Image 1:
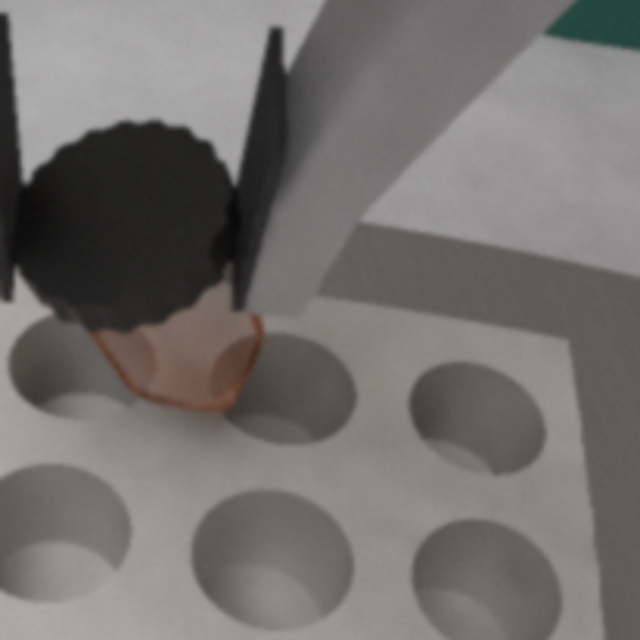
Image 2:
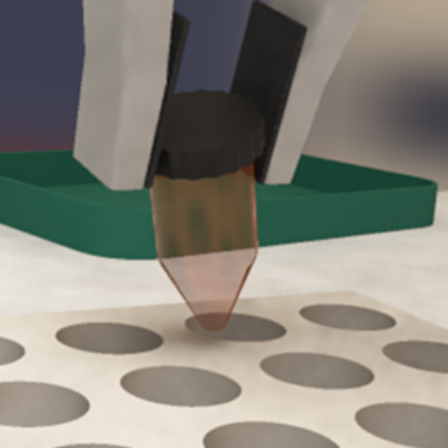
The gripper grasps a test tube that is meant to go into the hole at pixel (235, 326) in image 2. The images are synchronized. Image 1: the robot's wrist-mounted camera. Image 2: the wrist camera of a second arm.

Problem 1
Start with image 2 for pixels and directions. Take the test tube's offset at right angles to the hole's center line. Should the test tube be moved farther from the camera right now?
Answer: Yes

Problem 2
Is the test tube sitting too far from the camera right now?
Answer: No

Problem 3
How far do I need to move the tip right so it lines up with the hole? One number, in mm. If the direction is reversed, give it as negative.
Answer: +5.0

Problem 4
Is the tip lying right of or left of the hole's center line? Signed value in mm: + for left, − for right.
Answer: +5.0

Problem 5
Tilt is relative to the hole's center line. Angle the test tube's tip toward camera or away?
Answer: toward

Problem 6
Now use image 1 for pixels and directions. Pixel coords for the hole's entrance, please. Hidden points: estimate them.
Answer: (283, 386)

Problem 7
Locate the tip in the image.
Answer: (219, 397)

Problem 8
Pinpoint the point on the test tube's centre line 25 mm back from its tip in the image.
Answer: (177, 320)

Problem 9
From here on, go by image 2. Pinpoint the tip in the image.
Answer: (213, 324)

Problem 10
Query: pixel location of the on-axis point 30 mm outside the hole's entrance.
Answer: (245, 203)

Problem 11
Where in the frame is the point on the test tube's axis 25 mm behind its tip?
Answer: (206, 232)

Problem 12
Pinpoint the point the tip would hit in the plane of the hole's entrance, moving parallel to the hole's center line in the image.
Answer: (212, 338)

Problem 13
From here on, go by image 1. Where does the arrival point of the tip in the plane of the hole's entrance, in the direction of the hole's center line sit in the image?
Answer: (216, 411)

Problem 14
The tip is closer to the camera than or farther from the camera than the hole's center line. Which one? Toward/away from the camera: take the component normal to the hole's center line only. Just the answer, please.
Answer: closer
